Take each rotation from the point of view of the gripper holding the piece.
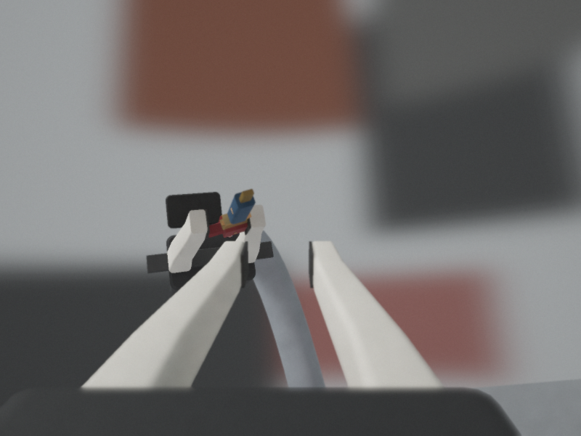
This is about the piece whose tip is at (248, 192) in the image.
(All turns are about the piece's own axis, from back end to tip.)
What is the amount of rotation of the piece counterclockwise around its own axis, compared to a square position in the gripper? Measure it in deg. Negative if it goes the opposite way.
-11
